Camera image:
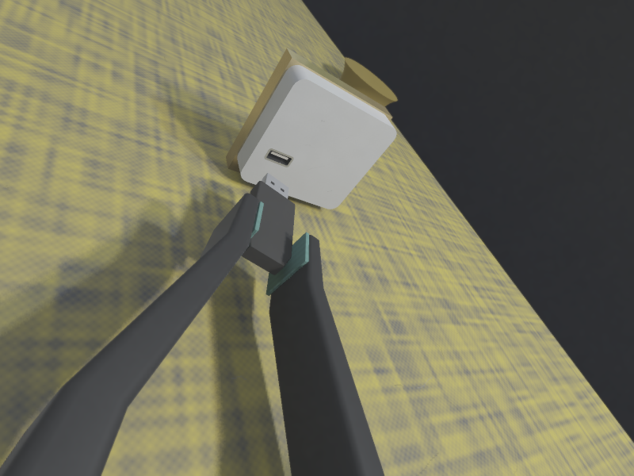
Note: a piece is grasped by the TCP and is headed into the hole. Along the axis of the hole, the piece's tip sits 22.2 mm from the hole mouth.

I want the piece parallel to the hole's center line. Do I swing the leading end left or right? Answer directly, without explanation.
left
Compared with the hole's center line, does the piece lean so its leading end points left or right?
right
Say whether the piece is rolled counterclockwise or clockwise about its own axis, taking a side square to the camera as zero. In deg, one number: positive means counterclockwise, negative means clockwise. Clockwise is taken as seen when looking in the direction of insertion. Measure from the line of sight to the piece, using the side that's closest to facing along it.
-28.9
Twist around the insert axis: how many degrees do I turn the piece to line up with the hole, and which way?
7.0°, counterclockwise
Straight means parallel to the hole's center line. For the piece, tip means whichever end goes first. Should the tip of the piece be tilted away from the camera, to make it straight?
No
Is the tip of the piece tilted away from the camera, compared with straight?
Yes
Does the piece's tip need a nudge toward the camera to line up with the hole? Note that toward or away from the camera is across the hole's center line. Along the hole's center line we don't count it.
no
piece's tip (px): (275, 183)
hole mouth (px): (279, 158)
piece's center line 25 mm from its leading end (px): (270, 215)
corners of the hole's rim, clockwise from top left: (270, 149), (292, 158), (287, 165), (266, 157)
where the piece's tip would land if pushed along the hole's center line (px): (266, 154)
